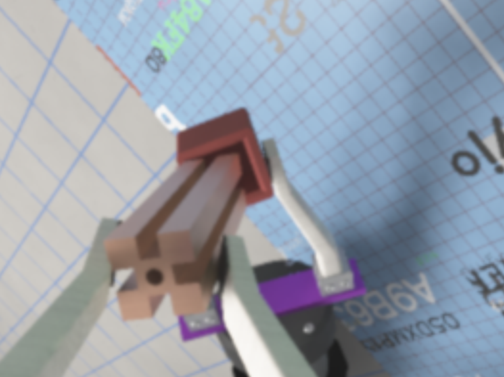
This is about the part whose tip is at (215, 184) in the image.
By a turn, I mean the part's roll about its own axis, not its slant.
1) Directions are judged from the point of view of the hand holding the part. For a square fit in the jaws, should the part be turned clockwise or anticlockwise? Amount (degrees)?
clockwise, 19.5°
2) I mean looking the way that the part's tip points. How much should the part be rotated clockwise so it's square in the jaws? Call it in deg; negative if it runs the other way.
+19.5
